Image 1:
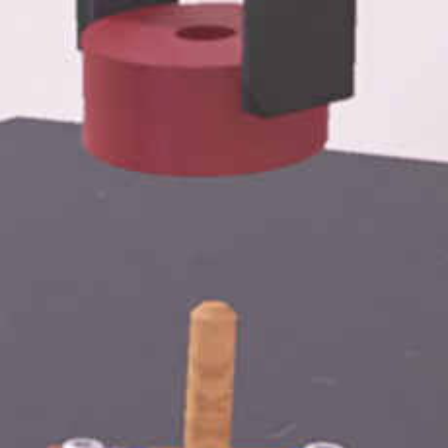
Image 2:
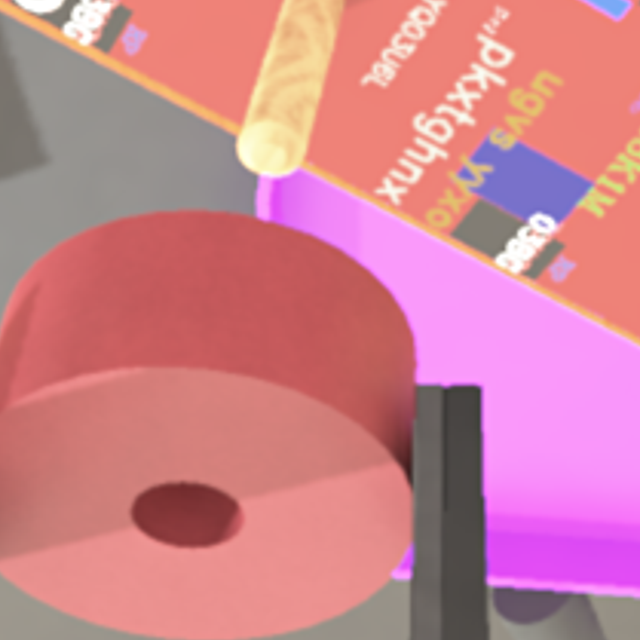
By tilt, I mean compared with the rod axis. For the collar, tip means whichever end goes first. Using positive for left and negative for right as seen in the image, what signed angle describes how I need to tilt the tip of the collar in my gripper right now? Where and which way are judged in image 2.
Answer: -6°
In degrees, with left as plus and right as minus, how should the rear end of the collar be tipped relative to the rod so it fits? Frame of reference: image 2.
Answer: +6°
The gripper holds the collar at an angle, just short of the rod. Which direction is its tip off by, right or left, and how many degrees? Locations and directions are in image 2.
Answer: Left, 6 degrees
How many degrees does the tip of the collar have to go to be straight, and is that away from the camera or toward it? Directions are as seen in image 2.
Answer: 5°, away from the camera
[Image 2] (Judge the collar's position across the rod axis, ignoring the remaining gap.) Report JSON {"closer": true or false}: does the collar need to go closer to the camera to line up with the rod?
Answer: {"closer": true}
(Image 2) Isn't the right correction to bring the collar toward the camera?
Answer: Yes
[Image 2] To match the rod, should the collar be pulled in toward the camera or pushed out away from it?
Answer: Pulled in
